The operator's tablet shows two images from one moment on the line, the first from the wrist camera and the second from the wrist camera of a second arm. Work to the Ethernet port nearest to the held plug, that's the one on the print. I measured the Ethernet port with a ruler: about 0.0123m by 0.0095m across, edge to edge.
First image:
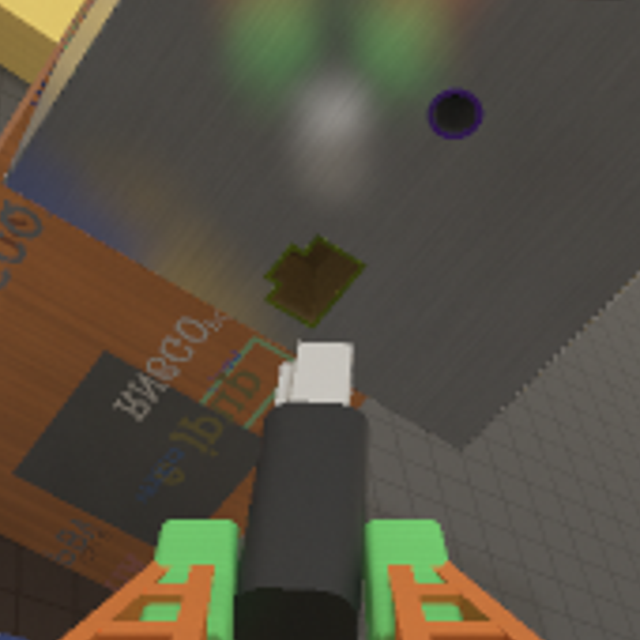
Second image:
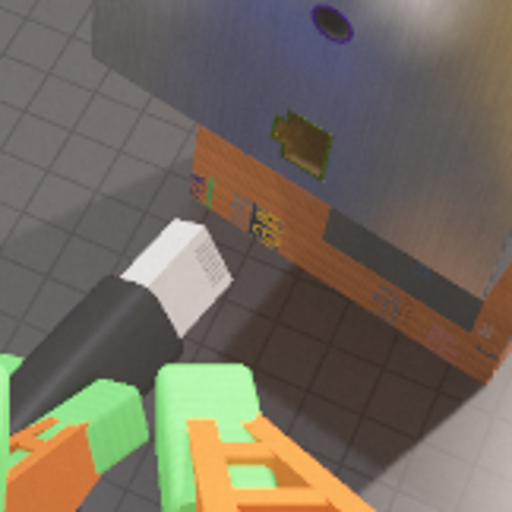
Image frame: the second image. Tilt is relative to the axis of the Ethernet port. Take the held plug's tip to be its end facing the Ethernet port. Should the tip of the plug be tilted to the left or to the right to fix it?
The tip should be tilted to the left.

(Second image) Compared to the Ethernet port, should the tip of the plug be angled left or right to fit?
Left.

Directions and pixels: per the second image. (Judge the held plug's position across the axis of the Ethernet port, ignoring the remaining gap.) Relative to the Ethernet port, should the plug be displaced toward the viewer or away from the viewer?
Away from the viewer

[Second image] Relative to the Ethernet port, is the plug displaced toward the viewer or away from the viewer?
Toward the viewer

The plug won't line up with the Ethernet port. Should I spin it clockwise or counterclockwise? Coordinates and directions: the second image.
Spin it 34° clockwise.
